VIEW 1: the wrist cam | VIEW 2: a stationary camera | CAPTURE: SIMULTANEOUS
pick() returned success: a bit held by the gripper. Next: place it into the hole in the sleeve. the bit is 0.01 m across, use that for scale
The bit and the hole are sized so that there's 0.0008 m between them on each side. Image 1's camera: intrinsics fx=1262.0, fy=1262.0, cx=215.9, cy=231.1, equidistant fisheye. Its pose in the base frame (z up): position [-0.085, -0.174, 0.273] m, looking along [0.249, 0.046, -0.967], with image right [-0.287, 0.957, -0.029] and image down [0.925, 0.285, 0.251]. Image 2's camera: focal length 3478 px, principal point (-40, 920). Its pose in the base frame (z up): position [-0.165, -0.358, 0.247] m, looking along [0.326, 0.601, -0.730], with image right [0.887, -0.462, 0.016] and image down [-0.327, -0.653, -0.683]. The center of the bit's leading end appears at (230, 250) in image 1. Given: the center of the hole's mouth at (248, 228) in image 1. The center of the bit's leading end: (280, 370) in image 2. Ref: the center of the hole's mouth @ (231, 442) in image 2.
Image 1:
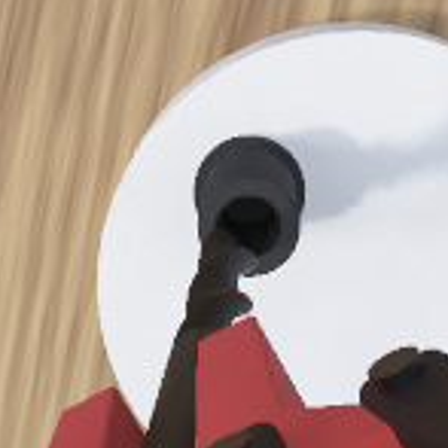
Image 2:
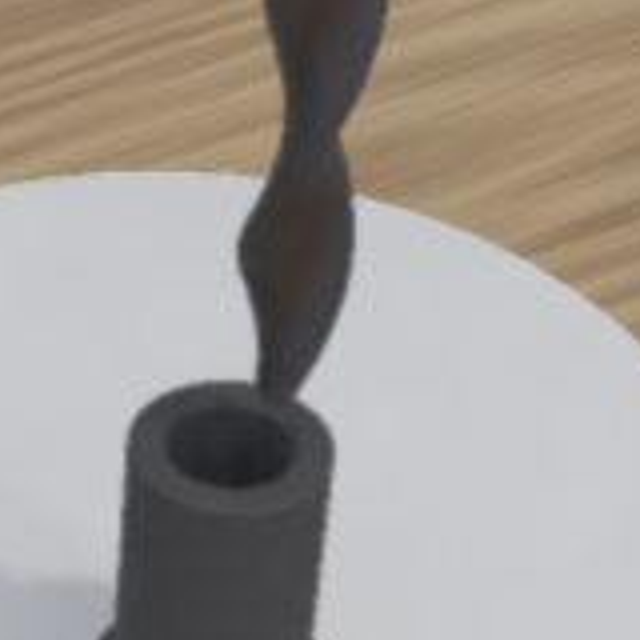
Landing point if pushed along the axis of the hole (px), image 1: (231, 237)
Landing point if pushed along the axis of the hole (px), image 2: (272, 450)
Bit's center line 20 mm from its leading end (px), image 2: (303, 180)
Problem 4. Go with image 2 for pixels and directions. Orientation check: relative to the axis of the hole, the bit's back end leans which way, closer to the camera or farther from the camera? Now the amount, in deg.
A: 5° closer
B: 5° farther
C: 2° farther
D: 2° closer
D
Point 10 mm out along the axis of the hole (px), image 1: (248, 242)
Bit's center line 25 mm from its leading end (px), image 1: (222, 290)
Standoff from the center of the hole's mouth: 8.8 mm
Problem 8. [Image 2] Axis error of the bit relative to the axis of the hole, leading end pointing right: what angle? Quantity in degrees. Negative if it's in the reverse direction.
-1
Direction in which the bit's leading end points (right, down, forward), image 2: [-0.02, 0.65, 0.76]
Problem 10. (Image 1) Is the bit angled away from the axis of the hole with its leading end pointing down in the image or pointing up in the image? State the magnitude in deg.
1° down
